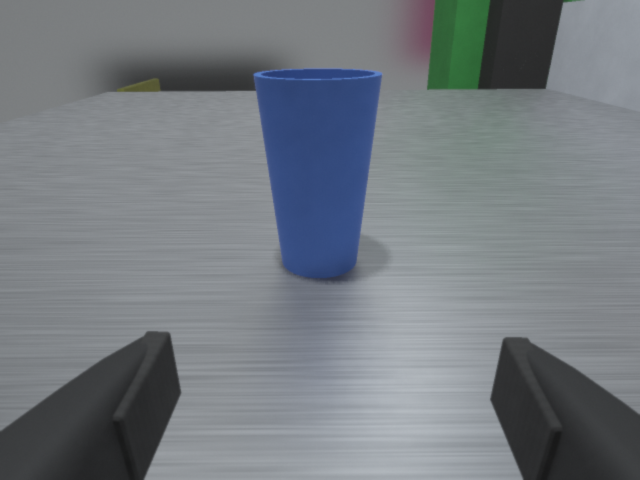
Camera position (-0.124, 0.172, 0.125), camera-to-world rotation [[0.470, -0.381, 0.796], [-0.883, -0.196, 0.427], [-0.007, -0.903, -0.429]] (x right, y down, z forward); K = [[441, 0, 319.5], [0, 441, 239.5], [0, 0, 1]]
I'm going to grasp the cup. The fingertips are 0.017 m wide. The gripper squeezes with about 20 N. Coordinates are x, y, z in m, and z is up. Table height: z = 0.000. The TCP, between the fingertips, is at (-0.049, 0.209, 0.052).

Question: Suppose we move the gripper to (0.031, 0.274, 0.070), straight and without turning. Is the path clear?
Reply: Yes.

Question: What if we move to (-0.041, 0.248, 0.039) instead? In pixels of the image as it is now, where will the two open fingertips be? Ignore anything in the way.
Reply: (108, 340) and (355, 344)

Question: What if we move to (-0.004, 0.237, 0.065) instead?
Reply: (205, 227) and (432, 229)

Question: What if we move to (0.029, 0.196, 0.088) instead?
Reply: (356, 151) and (589, 152)
